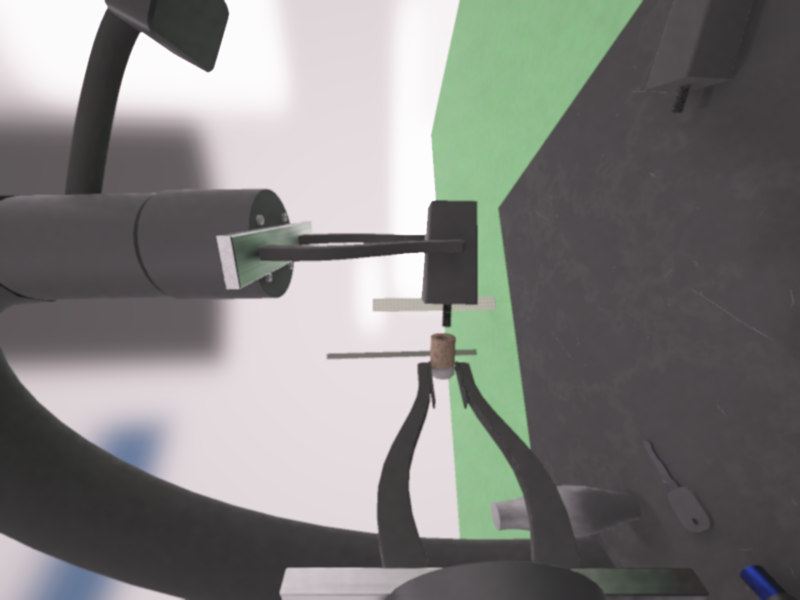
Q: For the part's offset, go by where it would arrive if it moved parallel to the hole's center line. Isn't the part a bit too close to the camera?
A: No
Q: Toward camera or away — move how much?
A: 7 mm toward the camera.
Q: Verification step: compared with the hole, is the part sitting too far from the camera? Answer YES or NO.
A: YES
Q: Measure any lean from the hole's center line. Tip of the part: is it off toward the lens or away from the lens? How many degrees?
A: Toward the lens, 7°
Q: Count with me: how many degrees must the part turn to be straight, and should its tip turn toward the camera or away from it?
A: 7 degrees, away from the camera.
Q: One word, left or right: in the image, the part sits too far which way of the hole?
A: right
